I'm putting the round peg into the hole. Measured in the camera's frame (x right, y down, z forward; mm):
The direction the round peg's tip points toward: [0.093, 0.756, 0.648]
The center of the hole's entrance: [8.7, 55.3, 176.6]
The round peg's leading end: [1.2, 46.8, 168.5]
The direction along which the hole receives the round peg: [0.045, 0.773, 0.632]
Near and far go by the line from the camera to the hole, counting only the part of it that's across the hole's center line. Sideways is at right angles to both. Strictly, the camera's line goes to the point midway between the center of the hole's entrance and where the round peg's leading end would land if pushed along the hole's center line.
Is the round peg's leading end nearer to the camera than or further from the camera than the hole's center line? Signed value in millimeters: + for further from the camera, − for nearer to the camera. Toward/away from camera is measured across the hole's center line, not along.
-0.7
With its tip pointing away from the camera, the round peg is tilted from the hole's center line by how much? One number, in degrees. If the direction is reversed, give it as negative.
1
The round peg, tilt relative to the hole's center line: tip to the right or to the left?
right
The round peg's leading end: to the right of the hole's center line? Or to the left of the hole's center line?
left
